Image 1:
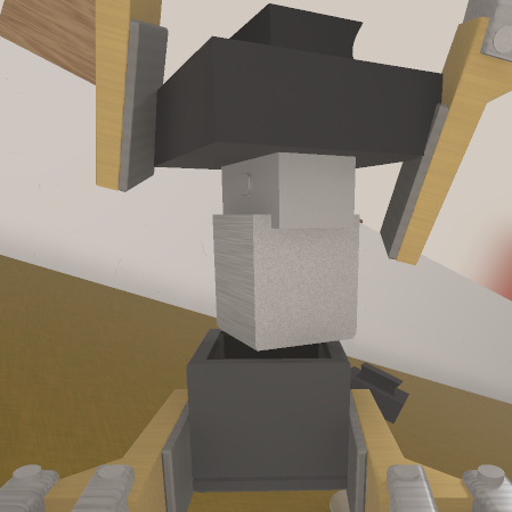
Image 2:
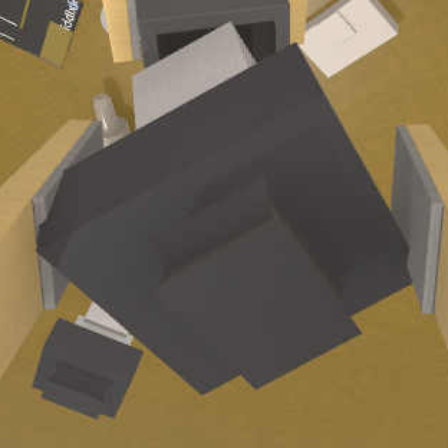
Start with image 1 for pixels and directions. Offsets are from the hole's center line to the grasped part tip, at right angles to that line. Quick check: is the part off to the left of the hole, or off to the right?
It's off to the right.
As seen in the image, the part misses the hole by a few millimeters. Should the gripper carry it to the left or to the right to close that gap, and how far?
To the left, 3.6 mm
